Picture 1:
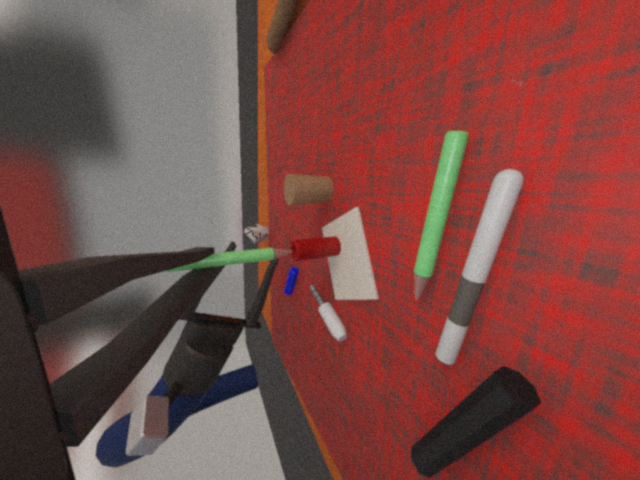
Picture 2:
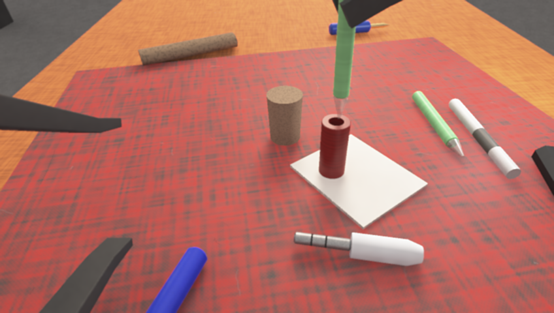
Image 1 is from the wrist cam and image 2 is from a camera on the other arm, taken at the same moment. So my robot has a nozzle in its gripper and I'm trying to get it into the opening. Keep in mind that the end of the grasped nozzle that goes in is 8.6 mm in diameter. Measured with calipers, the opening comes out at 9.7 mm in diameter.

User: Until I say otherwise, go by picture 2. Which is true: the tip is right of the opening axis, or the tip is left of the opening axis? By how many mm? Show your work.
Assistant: Tip at (339, 117), opening at (336, 121)
Gap along the axis ≈ 2.2 mm
Pushed straight in, it lands at (338, 121)
Its miss has a component of 2.5 px right
Scale that way ≈ 1.68 px/mm
Offset = 2.5 / 1.68 = 1.5 mm
Answer: Right, 1.5 mm
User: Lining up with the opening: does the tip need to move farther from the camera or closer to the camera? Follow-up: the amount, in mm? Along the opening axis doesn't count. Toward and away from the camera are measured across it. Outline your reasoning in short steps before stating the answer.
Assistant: Picture 2: tip at (339, 117), opening at (336, 121)
Picture 1: tip at (292, 251), opening at (293, 250)
Let g be the gap along the axis, d the offset away from picture 2's camera, and s the offset to the right in picture 2
s ≈ 1.5 mm
In picture 2 it looks 2.2 mm out along the axis: 0.84 g + 0.55 d = 2.2
In picture 1 it looks 1.5 mm out along the axis: 0.94 g - 0.22 d - 0.28 s = 1.5
Solving: g = 2.2 mm, d = 0.6 mm
Answer: Closer, 0.6 mm
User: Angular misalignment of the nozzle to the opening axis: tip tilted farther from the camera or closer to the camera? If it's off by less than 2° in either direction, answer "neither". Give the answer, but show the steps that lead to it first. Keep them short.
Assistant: Tip at (339, 117)
50 mm back along its center line: (345, 34)
If it were straight, that would be at (347, 34)
The difference has a component of 0.1 px farther from the camera
At about 0.71 px/mm, that's 0.1 / 0.71 = 0.1 mm
Its rear end leans asin(0.1 / 50) = 0° that way
Answer: neither
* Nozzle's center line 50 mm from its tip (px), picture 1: (224, 258)
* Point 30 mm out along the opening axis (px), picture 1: (256, 255)
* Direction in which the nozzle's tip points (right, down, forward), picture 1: [0.89, -0.08, 0.44]
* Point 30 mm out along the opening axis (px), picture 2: (340, 75)
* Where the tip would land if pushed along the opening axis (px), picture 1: (294, 251)
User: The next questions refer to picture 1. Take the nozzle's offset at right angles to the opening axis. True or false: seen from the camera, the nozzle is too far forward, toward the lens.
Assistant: True
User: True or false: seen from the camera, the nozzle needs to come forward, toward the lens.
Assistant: False
